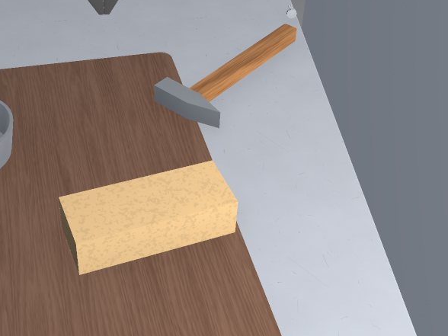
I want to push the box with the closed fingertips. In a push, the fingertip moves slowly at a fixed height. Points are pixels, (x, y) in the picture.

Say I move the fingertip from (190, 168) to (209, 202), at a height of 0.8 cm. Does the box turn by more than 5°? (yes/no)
yes
